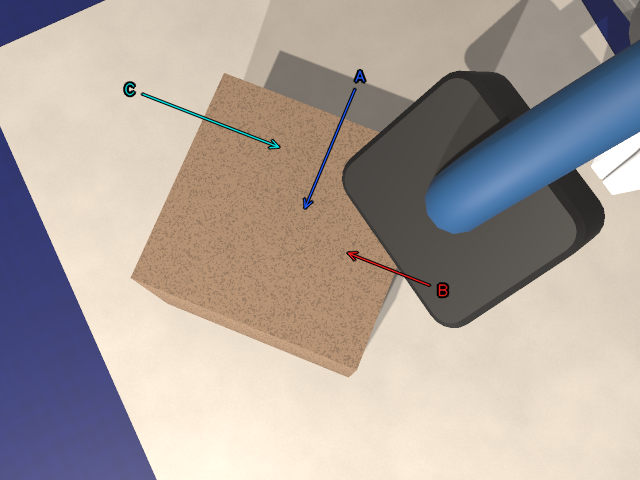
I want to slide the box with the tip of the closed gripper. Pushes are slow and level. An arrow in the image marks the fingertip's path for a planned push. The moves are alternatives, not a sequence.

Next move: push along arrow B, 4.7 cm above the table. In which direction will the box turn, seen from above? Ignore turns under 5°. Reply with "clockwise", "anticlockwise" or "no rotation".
no rotation

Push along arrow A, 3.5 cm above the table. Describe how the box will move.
It slides along with almost no turn.
